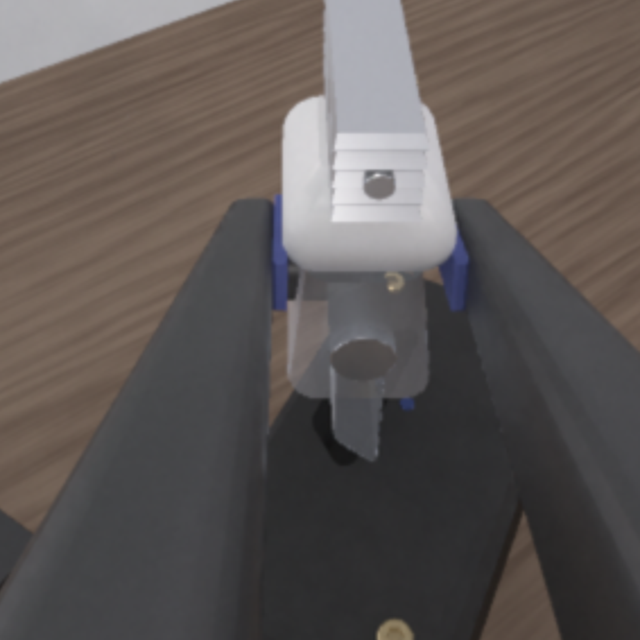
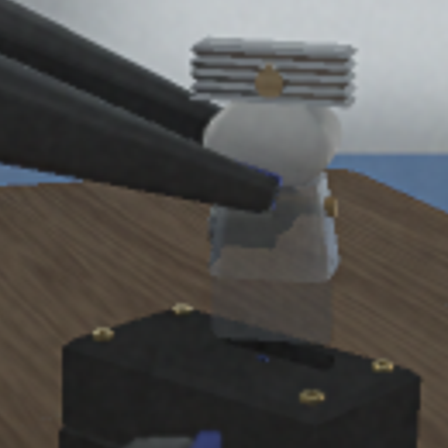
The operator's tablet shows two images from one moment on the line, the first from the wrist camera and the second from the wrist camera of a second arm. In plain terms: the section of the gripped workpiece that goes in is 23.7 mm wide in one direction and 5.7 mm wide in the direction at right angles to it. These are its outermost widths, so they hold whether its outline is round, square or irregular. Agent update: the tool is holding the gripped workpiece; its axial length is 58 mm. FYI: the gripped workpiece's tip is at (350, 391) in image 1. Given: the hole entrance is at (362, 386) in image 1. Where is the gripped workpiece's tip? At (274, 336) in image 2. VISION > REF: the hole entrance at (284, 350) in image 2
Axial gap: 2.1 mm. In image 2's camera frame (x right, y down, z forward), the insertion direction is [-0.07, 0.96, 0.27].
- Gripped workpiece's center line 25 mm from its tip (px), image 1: (358, 269)
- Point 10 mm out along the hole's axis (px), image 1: (363, 340)
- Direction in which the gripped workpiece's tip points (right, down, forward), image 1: [0.00, 0.81, 0.58]
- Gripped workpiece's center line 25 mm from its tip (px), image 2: (274, 214)
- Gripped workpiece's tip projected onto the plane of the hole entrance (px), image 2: (274, 346)
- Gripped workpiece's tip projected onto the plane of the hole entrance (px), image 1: (350, 400)

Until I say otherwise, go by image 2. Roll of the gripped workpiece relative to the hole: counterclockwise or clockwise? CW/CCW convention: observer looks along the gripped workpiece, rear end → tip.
Counterclockwise

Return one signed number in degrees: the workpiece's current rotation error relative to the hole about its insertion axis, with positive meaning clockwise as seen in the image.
-28

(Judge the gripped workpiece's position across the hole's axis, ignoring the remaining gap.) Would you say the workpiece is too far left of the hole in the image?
Yes

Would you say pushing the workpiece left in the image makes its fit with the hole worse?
Yes

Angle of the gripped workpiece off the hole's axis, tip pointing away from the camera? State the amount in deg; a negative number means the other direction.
+1

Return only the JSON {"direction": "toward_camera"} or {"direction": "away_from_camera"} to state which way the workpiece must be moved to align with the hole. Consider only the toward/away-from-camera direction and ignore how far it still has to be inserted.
{"direction": "toward_camera"}

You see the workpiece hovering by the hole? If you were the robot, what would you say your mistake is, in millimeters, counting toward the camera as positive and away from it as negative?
-2.3 mm

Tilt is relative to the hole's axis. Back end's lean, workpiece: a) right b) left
b
